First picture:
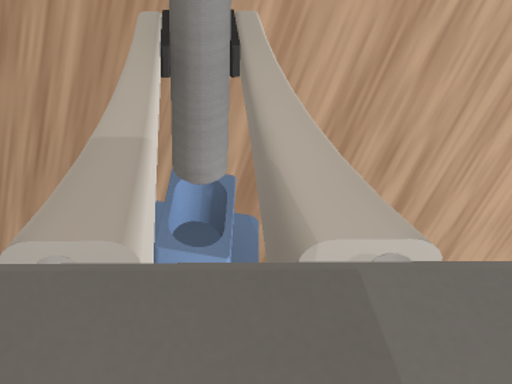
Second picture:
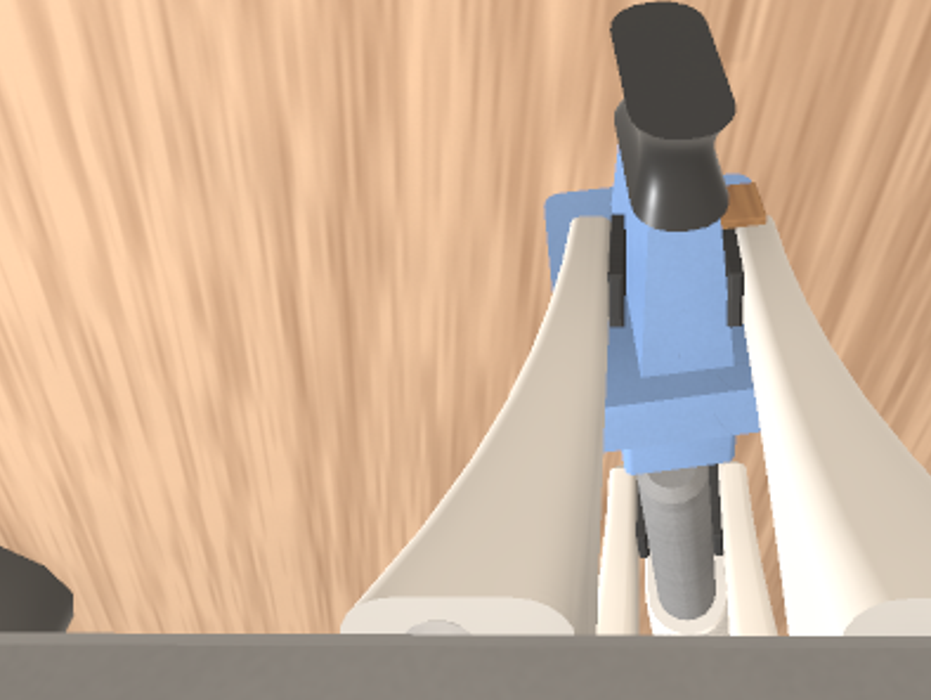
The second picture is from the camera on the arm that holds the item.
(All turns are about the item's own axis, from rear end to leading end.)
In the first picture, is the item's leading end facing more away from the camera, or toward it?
Toward
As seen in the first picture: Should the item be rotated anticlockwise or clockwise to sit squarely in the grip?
Anticlockwise
